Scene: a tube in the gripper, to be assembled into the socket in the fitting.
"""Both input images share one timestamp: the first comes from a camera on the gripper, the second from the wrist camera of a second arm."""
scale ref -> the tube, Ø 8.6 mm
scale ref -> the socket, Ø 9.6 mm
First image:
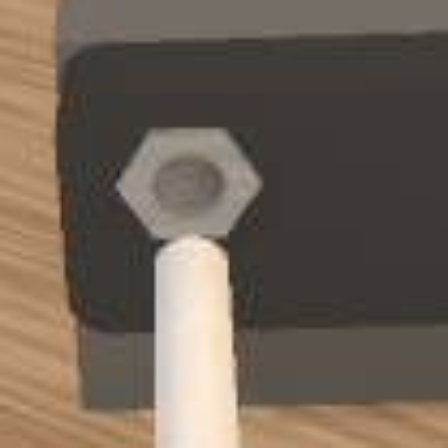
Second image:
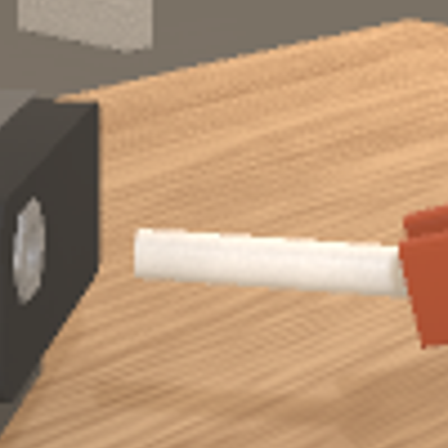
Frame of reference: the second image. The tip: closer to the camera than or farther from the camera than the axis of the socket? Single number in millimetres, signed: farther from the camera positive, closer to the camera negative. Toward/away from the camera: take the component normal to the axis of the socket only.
0
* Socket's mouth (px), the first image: (188, 186)
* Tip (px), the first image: (191, 266)
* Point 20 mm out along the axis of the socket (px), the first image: (191, 278)
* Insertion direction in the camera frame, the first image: [0.00, -0.54, 0.84]
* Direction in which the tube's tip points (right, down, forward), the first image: [0.00, -0.54, 0.84]
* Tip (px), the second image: (138, 253)
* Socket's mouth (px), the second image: (32, 251)
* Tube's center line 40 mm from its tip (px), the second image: (368, 269)
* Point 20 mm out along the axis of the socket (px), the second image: (144, 259)
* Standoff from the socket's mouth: 19 mm
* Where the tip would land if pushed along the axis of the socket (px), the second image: (32, 246)
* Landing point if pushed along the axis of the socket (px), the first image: (188, 180)

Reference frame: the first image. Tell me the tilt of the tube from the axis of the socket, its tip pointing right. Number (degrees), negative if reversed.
0
